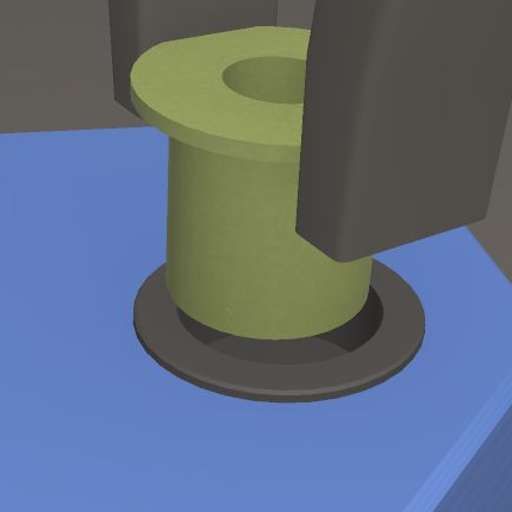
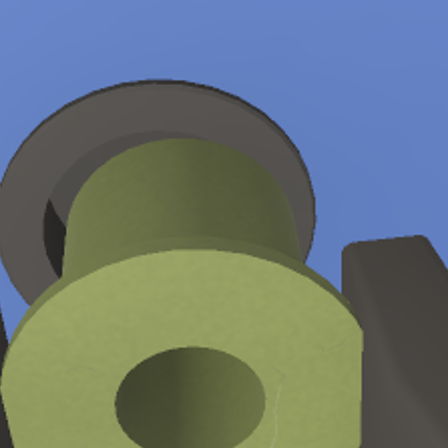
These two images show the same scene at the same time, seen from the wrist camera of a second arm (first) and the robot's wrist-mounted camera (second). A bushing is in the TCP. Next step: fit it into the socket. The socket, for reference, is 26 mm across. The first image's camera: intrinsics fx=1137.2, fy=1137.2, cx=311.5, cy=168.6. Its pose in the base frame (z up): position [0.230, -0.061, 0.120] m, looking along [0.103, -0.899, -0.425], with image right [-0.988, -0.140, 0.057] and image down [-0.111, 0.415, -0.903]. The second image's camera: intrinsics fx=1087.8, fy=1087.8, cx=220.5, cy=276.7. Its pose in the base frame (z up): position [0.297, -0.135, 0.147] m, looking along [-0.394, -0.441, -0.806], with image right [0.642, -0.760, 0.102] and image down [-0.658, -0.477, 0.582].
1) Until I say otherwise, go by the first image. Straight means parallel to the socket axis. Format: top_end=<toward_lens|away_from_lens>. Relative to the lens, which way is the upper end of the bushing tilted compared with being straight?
top_end=toward_lens

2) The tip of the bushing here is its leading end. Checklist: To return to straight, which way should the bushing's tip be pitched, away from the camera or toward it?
The tip should be pitched 2° toward the camera.
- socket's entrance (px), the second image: [158, 232]
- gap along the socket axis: 2 mm
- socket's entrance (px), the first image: [280, 304]
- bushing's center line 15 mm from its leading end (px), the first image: [275, 174]
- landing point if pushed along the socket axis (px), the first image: [267, 296]
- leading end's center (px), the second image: [181, 239]

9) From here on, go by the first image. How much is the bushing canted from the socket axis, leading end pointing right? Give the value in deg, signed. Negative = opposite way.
-1
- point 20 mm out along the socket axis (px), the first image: [287, 159]

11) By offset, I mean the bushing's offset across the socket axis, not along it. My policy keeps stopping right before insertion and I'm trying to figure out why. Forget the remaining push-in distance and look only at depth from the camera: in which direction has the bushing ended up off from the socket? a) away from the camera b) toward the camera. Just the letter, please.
a
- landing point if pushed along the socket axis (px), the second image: [179, 227]
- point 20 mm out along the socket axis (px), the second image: [169, 343]
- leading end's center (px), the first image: [267, 279]

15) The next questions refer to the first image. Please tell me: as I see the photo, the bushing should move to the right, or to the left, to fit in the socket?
To the right

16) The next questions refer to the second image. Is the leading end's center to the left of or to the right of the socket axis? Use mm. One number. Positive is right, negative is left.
+2

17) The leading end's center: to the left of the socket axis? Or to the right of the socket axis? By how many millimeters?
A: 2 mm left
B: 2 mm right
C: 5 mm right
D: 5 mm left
B
